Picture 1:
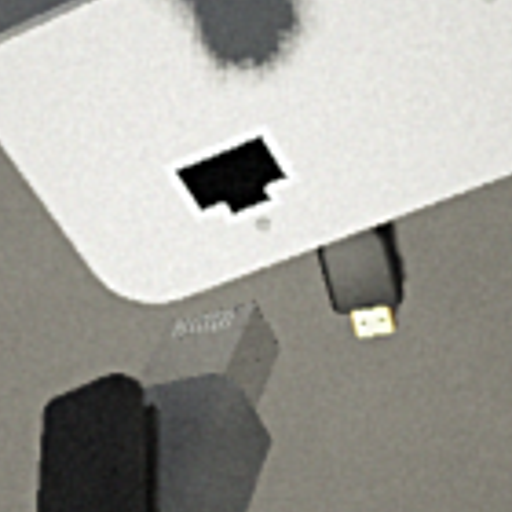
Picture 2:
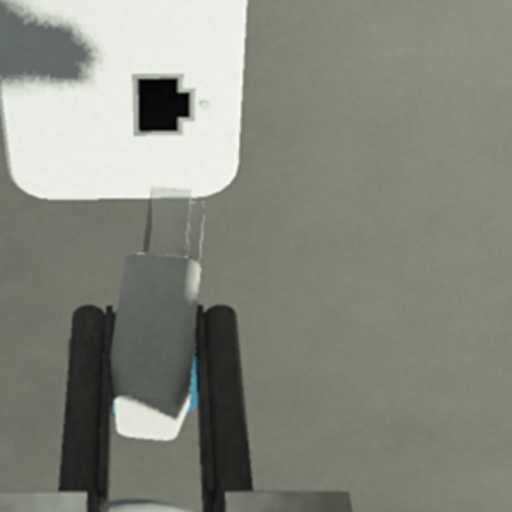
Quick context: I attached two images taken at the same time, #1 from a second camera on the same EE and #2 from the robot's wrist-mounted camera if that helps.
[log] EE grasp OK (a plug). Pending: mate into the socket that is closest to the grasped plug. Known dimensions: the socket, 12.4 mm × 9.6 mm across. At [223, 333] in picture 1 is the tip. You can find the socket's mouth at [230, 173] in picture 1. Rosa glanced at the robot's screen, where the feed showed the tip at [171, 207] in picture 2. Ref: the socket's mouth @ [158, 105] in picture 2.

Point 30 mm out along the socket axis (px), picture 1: [216, 334]
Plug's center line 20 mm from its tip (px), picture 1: [169, 455]
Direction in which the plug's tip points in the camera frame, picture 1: [0.31, -0.61, 0.73]
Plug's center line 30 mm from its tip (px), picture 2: [152, 367]
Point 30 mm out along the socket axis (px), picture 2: [160, 216]
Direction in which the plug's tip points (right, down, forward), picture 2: [0.10, -0.81, 0.58]
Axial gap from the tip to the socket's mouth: 27.7 mm
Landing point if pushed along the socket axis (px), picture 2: [168, 106]
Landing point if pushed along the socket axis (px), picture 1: [235, 185]
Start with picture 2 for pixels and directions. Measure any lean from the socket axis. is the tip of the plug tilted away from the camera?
no
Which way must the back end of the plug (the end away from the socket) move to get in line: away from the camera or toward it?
Toward it
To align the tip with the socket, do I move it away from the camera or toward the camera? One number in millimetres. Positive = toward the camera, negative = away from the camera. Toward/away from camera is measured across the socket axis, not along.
+0.3
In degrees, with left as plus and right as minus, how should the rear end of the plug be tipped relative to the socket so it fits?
-7°
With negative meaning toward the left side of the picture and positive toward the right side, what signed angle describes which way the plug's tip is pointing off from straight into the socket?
+7°
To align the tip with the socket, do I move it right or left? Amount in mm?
Left, 1.9 mm
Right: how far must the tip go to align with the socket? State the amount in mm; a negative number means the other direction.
-1.9
